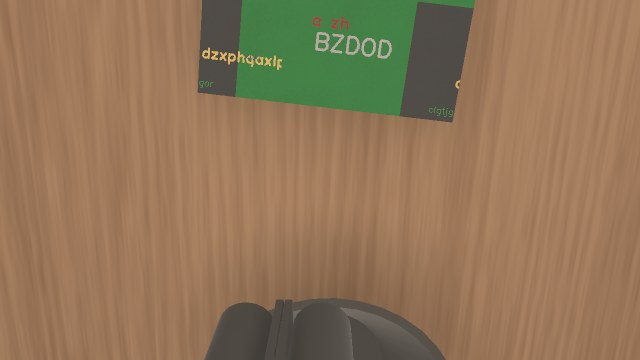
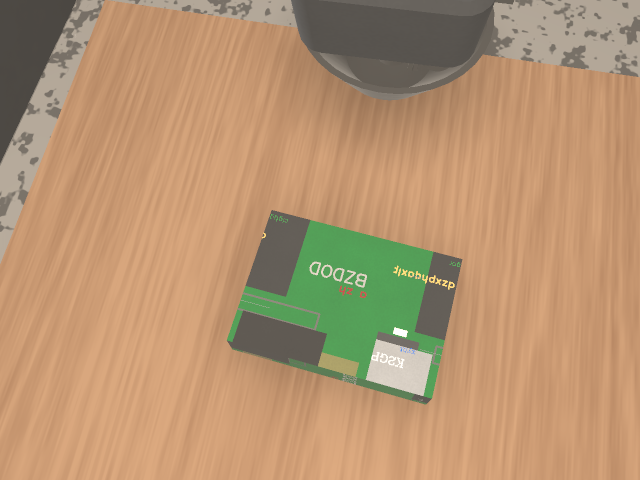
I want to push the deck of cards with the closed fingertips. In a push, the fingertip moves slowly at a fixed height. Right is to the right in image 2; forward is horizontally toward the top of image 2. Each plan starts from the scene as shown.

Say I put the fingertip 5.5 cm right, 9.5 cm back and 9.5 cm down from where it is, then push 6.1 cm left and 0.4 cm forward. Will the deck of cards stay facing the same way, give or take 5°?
No

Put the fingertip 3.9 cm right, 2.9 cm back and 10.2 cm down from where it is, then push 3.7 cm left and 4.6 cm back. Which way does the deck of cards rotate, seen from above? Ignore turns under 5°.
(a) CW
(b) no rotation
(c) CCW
a

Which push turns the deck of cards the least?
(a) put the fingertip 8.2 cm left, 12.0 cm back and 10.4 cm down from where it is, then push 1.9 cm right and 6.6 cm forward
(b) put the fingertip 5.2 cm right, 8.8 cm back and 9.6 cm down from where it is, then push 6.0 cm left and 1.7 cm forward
(b)
